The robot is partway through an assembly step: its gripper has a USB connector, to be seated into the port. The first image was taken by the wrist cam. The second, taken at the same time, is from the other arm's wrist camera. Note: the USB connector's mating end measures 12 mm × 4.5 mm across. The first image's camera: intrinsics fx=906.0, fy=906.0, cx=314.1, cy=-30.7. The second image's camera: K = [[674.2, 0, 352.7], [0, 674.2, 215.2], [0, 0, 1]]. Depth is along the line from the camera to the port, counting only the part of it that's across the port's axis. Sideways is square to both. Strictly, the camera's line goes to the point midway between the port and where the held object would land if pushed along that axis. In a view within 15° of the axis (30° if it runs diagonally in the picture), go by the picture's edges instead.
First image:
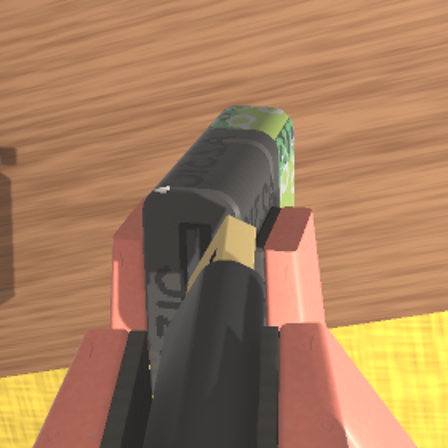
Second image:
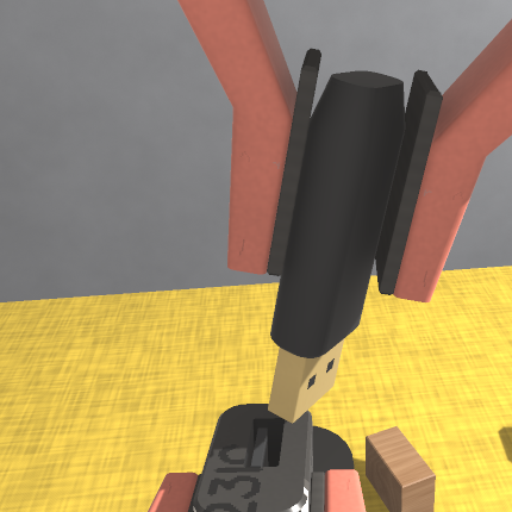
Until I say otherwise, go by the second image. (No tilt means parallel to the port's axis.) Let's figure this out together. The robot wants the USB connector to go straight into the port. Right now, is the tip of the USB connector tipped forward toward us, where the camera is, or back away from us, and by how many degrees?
Back away from us, 8.8 degrees.
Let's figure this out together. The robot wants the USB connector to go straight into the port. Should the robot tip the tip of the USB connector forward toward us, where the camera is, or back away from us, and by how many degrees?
Forward toward us, 8.8 degrees.
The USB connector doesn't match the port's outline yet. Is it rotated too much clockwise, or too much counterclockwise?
It's rotated too much clockwise.
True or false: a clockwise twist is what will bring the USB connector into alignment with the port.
False
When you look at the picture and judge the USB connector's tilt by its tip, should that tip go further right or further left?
The tip should go further right.
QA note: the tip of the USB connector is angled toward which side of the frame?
Left
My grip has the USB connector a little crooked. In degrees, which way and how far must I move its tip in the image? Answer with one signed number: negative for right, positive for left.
-10.4°
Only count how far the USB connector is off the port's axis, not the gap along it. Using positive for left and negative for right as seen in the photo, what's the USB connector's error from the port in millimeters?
-6 mm
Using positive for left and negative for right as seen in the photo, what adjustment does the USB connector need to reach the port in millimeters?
+6 mm
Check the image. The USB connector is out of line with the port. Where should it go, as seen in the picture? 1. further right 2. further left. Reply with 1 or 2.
2
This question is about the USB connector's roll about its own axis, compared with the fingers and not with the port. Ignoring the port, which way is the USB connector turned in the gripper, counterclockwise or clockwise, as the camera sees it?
It's turned clockwise in the gripper.
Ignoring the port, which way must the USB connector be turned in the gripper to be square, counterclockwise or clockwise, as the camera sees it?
It must be turned counterclockwise in the gripper.
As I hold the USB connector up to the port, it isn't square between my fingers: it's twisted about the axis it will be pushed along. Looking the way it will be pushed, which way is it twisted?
Clockwise
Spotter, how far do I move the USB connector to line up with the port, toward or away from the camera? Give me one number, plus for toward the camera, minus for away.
+4 mm
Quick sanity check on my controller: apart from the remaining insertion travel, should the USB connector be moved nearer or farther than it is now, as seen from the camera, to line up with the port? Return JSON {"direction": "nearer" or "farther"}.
{"direction": "nearer"}
